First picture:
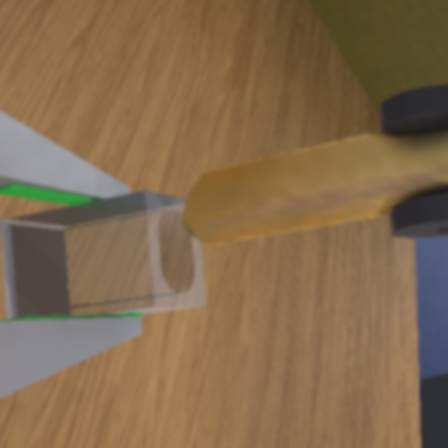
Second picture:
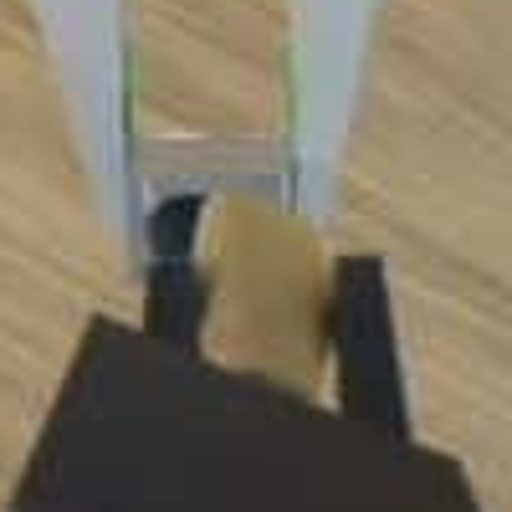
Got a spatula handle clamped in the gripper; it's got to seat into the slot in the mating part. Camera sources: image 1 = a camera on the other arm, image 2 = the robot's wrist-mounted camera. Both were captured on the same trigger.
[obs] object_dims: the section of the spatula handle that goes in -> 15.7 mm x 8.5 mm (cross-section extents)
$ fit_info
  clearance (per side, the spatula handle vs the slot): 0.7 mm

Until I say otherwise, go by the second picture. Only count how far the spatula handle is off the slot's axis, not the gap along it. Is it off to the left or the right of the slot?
right
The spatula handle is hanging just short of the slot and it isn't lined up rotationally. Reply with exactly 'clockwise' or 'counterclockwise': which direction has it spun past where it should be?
clockwise
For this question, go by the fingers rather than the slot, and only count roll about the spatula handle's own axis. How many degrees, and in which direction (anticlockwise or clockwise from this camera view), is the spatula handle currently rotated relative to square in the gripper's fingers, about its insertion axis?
26°, clockwise
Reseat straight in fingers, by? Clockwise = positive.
-26°
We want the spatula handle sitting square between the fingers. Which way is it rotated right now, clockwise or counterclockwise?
Right now it's rotated clockwise, by 26°.
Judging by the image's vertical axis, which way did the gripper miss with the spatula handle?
Up
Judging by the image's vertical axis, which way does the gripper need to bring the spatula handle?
Down
